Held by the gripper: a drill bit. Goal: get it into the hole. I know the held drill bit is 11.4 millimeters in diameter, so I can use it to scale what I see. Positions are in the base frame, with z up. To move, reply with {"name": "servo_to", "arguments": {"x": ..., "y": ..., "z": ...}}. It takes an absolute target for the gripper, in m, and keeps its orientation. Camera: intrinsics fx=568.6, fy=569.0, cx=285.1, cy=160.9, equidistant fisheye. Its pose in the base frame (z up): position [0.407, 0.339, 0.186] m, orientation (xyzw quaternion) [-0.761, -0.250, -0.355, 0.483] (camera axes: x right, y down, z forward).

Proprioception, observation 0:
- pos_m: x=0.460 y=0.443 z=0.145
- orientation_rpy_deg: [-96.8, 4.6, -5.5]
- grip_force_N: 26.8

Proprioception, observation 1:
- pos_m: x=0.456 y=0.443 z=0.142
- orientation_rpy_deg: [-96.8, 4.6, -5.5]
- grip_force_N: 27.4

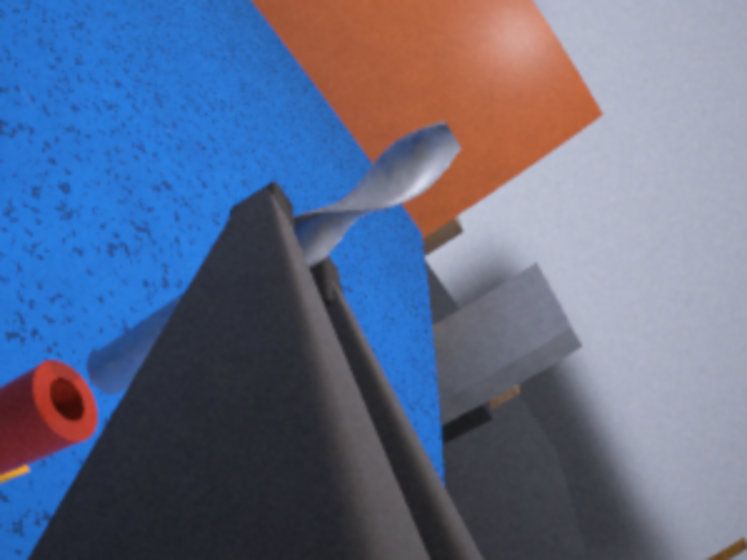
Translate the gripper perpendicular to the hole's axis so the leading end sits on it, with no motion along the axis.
{"name": "servo_to", "arguments": {"x": 0.456, "y": 0.440, "z": 0.142}}
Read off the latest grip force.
27.4 N
